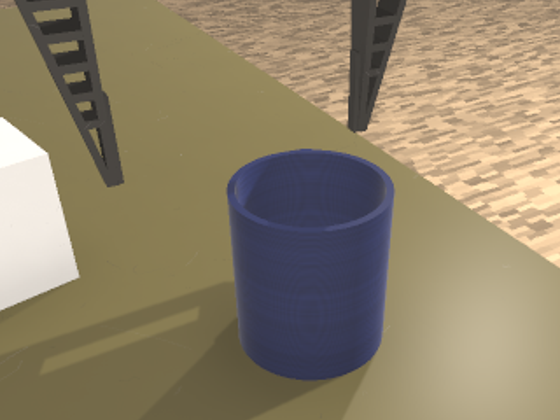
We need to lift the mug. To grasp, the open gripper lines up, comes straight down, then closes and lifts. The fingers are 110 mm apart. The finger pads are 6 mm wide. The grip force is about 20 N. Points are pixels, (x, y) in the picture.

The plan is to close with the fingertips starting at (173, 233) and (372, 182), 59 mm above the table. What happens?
It's held firmly, and lifts cleanly.
